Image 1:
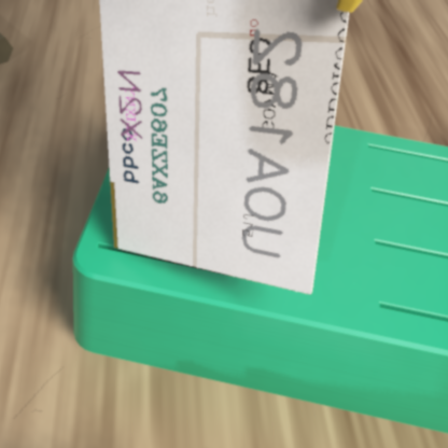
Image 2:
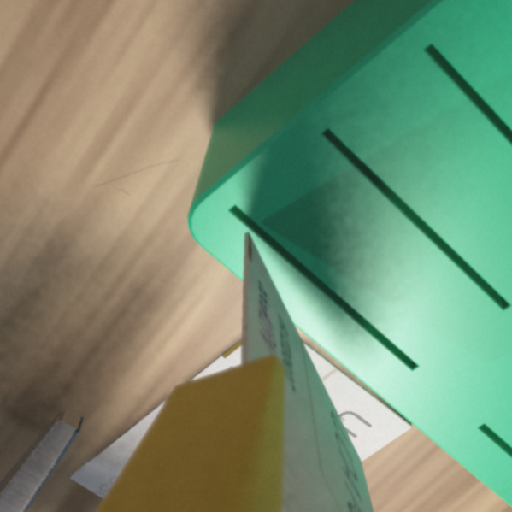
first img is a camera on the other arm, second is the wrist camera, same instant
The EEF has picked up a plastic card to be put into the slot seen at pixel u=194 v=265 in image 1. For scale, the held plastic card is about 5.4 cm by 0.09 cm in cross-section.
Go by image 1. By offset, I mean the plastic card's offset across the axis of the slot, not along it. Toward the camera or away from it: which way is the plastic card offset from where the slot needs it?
Toward
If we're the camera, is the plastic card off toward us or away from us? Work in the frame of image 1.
toward us
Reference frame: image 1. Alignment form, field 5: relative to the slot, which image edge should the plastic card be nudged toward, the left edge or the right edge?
Left edge
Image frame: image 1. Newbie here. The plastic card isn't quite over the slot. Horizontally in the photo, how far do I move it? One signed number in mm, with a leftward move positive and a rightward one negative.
+3 mm
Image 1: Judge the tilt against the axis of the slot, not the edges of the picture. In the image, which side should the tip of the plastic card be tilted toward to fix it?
Left
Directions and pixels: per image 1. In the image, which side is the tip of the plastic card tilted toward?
Right
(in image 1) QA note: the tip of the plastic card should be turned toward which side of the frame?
Left
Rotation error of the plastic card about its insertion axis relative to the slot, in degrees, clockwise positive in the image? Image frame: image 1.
+19
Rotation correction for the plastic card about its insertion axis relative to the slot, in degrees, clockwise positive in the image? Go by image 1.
-19
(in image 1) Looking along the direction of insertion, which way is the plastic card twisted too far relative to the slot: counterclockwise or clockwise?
clockwise
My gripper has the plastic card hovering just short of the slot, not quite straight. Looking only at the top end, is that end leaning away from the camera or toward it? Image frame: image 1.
Away from the camera.
